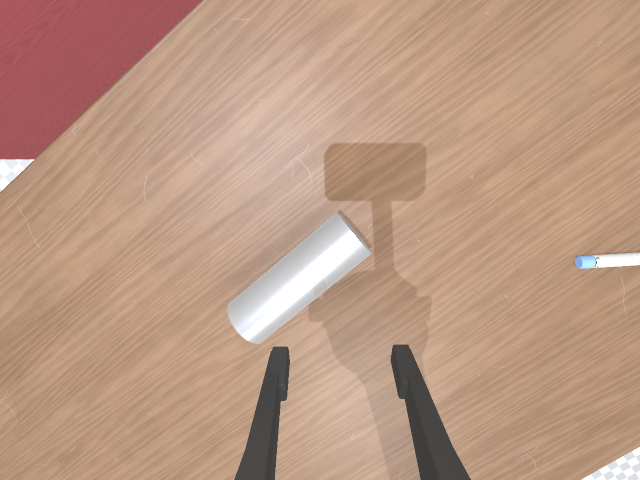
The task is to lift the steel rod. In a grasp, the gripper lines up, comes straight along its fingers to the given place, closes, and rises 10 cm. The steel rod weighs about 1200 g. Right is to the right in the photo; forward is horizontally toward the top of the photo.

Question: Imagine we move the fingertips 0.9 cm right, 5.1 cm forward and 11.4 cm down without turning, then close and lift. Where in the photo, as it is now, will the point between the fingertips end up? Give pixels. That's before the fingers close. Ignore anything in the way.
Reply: (345, 198)

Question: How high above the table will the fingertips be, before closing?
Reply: 3.1 cm

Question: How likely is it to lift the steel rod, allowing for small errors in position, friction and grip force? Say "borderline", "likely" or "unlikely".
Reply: unlikely

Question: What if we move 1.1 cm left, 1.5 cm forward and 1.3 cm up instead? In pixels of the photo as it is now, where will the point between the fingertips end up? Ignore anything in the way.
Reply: (313, 337)

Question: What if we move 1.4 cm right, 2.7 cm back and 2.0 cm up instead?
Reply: (381, 448)

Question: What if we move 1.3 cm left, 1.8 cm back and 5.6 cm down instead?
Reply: (312, 327)

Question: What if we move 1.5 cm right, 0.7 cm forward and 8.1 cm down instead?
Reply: (356, 274)
